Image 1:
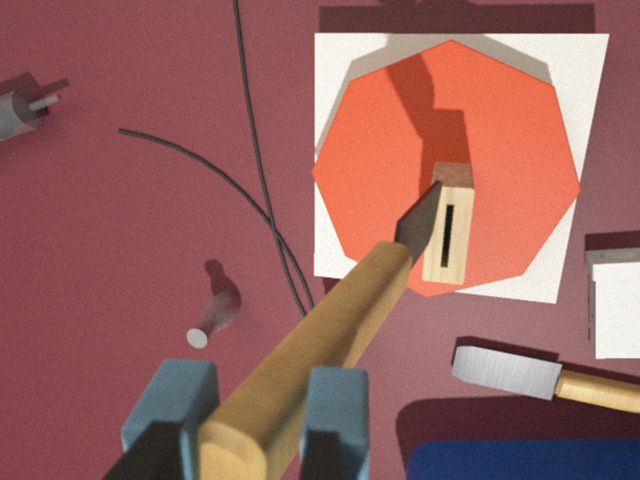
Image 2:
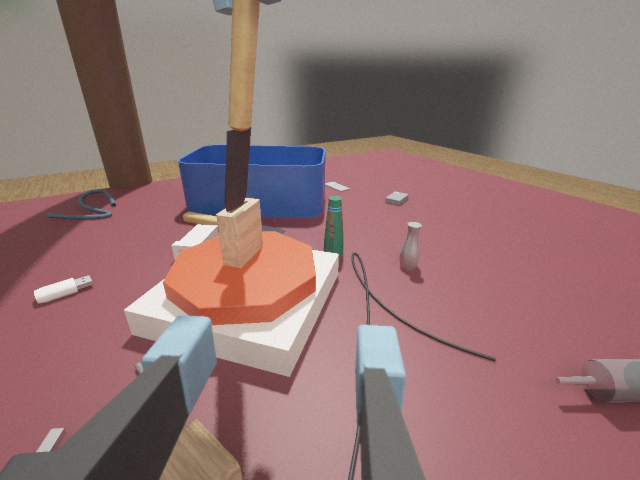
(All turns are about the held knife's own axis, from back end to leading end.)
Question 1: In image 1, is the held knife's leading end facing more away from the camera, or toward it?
Away
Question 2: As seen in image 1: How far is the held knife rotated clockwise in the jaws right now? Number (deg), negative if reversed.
6
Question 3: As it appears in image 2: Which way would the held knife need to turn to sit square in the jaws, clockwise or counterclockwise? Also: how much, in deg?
Counterclockwise, 6 deg
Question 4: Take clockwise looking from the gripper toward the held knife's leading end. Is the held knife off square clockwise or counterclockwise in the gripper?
Clockwise
